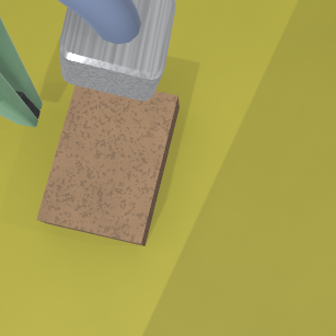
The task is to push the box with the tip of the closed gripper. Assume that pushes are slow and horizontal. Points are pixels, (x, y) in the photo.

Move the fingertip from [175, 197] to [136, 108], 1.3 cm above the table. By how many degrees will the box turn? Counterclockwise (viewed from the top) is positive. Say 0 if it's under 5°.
26
